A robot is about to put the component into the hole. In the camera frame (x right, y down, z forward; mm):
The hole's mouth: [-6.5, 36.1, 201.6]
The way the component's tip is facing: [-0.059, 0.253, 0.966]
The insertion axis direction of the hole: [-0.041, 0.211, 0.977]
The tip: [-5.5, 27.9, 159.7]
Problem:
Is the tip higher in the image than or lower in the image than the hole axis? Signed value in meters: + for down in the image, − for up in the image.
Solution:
0.0008

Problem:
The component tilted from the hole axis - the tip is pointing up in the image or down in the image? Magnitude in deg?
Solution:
Down, 2°

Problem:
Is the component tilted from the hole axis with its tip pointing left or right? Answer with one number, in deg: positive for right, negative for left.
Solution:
-1

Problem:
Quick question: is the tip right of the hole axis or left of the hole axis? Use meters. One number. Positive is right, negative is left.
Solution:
-0.0008
